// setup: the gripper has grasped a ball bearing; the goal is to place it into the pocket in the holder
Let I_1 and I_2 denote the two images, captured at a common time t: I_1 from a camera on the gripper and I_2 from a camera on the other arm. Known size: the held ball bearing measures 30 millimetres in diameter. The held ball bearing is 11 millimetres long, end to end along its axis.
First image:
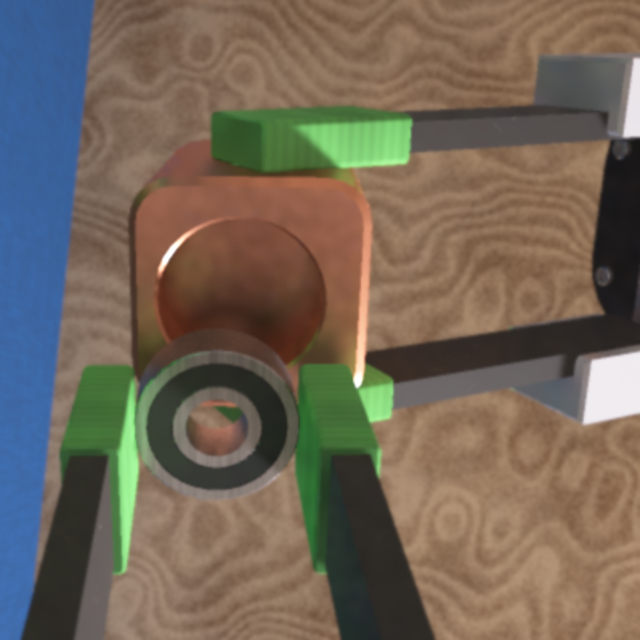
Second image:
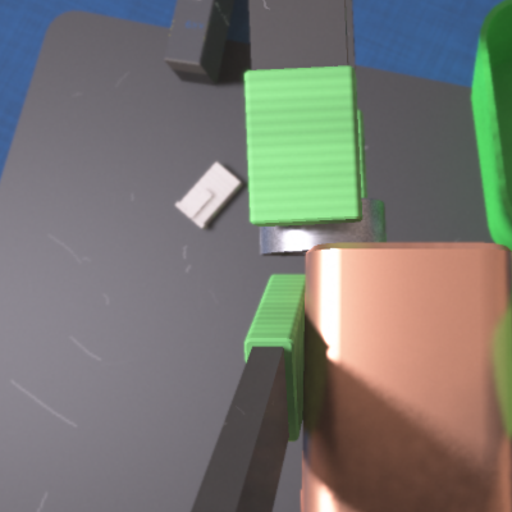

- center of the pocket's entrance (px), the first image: (239, 301)
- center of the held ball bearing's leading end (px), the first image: (216, 401)
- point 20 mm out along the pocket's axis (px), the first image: (233, 335)
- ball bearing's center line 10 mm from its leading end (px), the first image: (216, 425)
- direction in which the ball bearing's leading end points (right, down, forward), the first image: [0.00, -0.37, 0.93]
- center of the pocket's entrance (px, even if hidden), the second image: (405, 257)
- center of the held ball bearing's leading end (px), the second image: (324, 252)
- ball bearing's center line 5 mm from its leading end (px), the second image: (323, 231)
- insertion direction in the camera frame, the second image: [0.00, 0.99, -0.13]
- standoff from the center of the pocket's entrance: 1.7 mm
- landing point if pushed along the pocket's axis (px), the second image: (324, 259)
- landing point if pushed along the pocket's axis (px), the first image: (216, 398)
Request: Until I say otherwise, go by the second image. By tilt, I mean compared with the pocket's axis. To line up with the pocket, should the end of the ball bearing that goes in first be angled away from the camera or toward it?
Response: toward
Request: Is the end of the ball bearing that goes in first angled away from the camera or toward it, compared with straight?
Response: away
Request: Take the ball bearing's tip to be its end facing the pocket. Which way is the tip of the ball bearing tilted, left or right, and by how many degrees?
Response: Right, 3.0 degrees
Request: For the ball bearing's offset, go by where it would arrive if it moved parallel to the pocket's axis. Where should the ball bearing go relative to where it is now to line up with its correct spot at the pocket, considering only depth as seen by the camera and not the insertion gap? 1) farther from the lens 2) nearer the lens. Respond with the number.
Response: 2
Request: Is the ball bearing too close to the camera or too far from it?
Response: Too far
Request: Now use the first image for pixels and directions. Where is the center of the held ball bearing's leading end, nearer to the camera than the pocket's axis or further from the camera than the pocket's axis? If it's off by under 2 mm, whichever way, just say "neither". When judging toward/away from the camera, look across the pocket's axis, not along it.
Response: further
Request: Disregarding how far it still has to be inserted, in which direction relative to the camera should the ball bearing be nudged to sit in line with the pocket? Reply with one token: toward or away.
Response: toward
